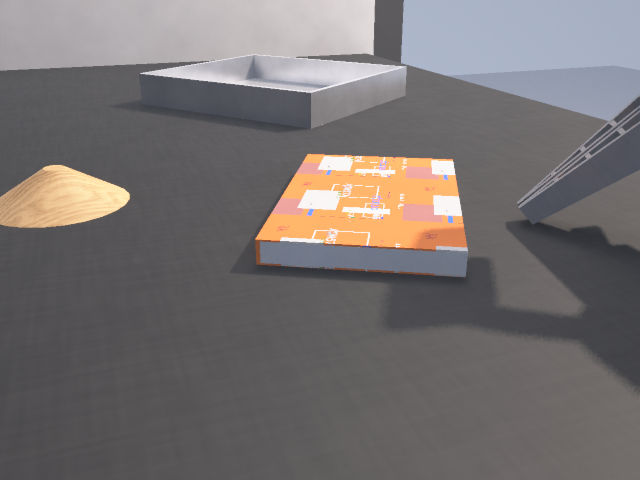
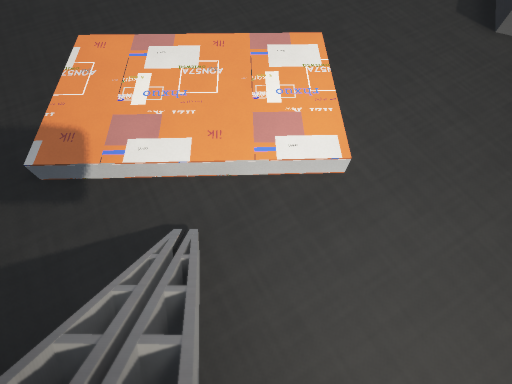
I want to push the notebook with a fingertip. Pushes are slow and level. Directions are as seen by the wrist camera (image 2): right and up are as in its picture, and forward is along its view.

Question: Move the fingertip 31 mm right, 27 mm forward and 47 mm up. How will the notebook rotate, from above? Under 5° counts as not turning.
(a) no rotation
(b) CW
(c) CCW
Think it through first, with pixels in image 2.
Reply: The push goes from (186, 241) to (259, 141).
In image 2, it goes mostly up.
The center of mass is at (198, 97).
The push's line passes right of the center of mass.
Pushing up, right of the center of mass, turns it counterclockwise.
Answer: c
